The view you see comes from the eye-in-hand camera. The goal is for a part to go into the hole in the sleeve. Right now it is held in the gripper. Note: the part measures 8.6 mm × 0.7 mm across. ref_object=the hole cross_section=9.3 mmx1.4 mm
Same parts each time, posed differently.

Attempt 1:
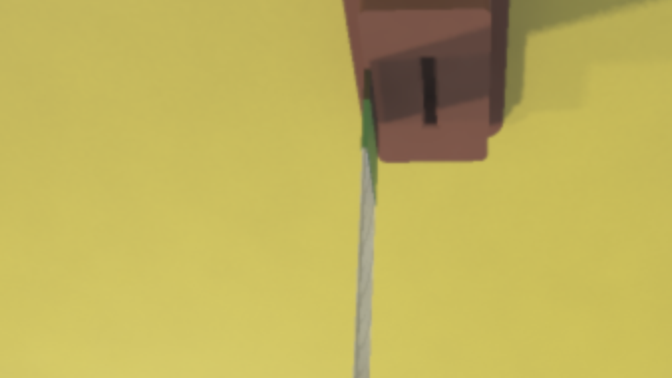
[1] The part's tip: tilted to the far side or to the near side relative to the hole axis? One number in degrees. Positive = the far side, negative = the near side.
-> 0

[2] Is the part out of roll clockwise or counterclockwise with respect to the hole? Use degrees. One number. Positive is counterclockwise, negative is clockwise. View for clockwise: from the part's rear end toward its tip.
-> 0

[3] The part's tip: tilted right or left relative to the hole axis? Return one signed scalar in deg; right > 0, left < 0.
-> 0

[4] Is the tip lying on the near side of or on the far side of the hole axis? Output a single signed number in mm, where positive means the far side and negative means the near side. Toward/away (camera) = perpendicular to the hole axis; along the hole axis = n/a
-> +0.5

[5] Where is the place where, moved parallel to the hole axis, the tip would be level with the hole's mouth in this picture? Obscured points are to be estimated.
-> (372, 94)

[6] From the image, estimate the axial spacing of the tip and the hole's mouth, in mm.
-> 0.9

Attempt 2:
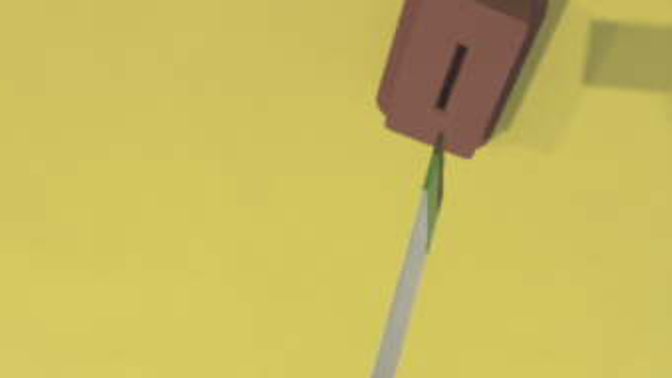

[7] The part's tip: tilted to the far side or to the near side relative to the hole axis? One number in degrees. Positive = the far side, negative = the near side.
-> 0

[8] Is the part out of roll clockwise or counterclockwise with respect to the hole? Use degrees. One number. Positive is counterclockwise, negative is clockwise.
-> +17

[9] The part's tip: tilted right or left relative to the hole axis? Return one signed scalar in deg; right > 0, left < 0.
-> +2

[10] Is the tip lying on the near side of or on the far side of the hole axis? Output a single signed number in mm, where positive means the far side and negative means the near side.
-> -1.1

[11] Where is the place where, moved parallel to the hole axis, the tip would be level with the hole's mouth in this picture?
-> (460, 73)

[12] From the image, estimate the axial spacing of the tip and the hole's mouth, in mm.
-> 18.0

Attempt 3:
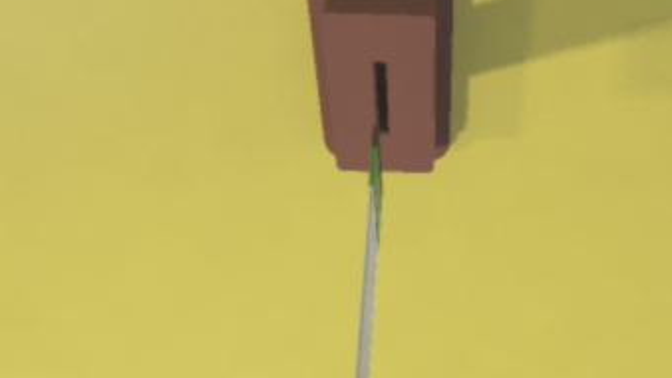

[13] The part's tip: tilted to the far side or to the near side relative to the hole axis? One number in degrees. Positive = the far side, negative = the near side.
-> 0

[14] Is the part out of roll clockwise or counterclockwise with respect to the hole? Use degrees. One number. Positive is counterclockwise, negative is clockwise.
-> 0

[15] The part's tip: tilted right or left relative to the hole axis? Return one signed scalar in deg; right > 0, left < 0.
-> 0

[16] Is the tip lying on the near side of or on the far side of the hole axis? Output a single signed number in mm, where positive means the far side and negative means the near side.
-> 0.0

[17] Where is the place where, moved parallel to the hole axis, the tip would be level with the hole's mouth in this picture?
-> (382, 100)

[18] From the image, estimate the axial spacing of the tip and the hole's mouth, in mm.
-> 10.9

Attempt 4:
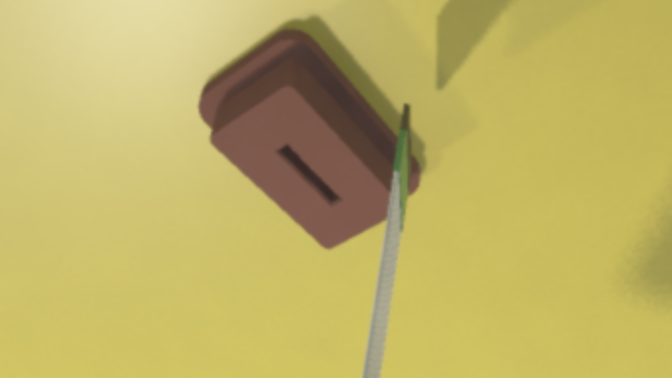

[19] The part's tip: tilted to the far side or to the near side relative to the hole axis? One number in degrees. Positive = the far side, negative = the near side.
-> -3

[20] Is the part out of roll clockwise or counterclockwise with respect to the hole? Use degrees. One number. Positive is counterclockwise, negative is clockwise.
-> -35

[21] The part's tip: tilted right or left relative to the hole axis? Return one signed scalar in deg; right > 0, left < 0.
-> +4

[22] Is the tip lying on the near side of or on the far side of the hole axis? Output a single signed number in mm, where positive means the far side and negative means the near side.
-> -8.6

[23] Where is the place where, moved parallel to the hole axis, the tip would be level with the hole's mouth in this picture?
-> (408, 128)

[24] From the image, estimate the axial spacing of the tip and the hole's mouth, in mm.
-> 1.5

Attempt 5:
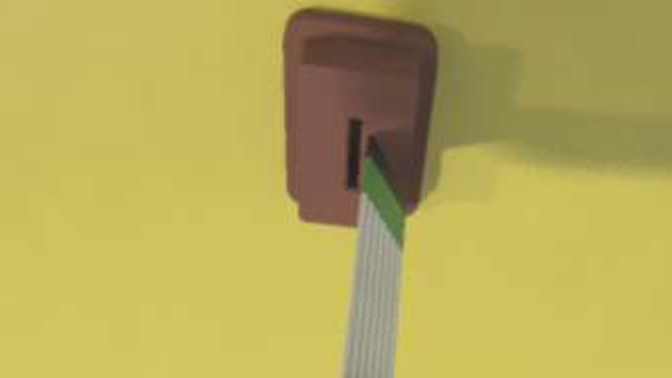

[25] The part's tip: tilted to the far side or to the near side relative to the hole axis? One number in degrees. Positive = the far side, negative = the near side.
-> +1

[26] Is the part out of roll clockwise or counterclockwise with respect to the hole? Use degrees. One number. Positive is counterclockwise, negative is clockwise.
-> +32

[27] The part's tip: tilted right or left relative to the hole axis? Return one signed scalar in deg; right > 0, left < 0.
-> +1

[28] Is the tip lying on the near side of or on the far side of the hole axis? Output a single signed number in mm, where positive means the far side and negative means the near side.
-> +0.3

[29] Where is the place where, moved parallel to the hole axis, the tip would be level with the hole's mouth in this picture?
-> (388, 163)

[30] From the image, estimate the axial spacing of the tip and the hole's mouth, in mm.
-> 0.5

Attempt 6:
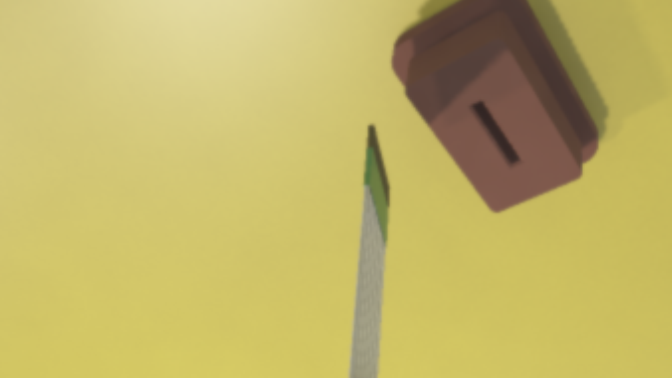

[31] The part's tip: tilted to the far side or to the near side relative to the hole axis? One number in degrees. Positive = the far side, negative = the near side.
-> +3

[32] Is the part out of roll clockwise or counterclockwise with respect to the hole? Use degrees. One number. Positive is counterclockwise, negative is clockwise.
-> -24

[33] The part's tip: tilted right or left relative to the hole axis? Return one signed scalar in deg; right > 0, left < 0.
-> -4

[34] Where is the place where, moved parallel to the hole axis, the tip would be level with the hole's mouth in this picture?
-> (384, 128)

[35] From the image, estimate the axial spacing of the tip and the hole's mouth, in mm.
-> 5.1
